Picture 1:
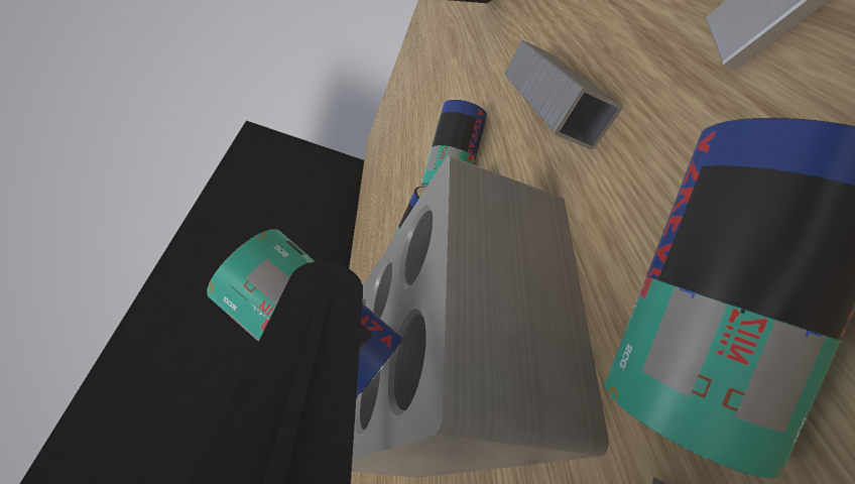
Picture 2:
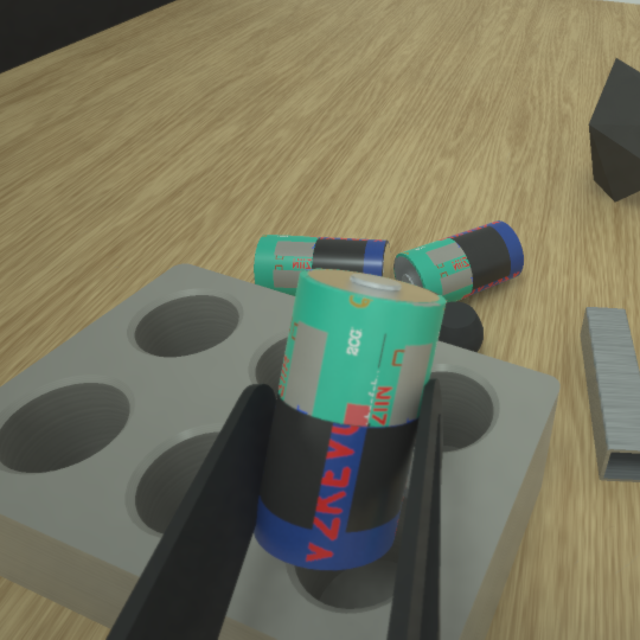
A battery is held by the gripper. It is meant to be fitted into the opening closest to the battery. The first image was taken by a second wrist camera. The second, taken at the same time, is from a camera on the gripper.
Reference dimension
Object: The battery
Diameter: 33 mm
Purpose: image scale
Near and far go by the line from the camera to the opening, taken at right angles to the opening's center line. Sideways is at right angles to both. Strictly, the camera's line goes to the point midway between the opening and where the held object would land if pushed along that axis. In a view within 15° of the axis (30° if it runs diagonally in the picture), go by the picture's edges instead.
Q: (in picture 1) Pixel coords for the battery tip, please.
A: [372, 374]

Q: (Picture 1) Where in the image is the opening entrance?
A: [405, 359]

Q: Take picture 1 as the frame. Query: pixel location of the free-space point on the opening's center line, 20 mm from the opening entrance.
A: [351, 349]

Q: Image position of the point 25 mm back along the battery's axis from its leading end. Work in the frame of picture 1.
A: [320, 328]

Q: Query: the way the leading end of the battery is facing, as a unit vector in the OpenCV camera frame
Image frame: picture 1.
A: [0.76, 0.65, -0.05]

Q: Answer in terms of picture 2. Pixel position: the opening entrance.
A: [361, 539]

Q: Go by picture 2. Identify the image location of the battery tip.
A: [326, 529]

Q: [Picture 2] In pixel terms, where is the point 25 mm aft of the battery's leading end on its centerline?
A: [345, 432]

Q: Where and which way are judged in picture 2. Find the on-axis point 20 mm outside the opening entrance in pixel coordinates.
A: [354, 493]

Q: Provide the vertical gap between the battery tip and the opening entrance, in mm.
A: 9.9 mm

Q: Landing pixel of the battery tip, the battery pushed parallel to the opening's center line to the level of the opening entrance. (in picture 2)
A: [330, 550]

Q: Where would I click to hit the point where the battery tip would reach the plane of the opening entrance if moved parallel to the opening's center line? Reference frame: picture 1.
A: [398, 379]

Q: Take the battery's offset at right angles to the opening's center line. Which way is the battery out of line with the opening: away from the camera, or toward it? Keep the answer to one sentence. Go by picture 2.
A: It is out of line toward the camera.

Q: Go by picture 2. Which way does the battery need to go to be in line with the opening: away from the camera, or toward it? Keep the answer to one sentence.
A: It needs to go away from the camera.

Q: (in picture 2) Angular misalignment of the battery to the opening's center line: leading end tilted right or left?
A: left

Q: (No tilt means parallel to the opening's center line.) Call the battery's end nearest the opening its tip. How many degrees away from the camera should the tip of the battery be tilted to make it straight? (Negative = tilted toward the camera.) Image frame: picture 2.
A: 26°

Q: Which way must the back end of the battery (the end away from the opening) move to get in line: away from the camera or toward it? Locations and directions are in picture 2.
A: Toward it
